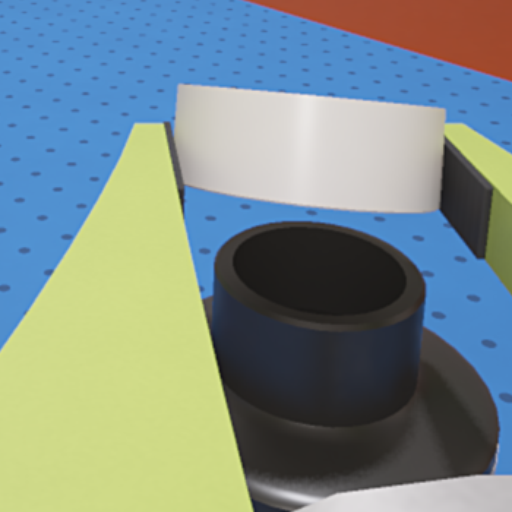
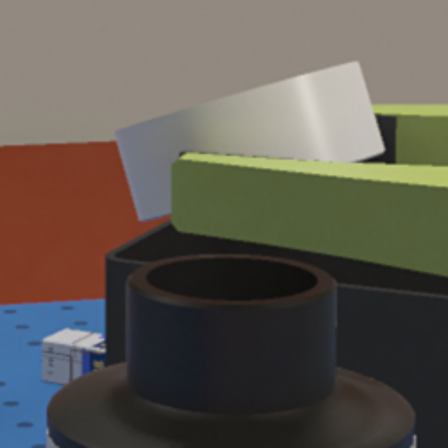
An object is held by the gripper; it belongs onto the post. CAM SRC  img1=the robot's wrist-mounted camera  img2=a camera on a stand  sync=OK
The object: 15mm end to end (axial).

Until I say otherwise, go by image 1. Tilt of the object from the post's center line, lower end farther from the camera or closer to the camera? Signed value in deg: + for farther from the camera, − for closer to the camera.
-20
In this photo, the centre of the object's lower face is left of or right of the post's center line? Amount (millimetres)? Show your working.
Lower end at (300, 192), post at (317, 267)
Gap along the axis ≈ 17.3 mm
Pushed straight on, it lands at (294, 288)
Its miss has a component of 21.9 px left
Scale that way ≈ 6.1 px/mm
Offset = 21.9 / 6.1 = 3.6 mm
=> left, 3.6 mm
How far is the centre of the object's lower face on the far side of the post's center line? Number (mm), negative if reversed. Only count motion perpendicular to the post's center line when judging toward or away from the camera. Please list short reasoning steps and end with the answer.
Image 1: lower end at (300, 192), post at (317, 267)
Image 2: lower end at (262, 186), post at (231, 278)
Let g be the gap along the axis, d the offset away from image 1's camera, and s the offset to the right in image 1
s ≈ -3.6 mm
In image 1 it looks 11.3 mm out along the axis: 0.87 g + 0.49 d + 0.01 s = 11.3
In image 2 it looks 4.8 mm across the axis (right is positive): -0.86 d + 0.5 s = 4.8
Solving: g = 17.4 mm, d = -7.7 mm
=> -7.7
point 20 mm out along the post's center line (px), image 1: (325, 160)
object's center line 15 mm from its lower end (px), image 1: (307, 99)
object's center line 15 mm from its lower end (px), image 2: (236, 99)
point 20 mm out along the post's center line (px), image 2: (233, 162)
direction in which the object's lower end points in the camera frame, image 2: [0.27, 0.96, -0.09]
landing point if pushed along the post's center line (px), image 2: (260, 289)
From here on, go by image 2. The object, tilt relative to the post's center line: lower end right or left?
right
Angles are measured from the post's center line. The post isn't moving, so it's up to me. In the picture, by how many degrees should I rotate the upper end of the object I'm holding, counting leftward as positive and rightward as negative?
-17°
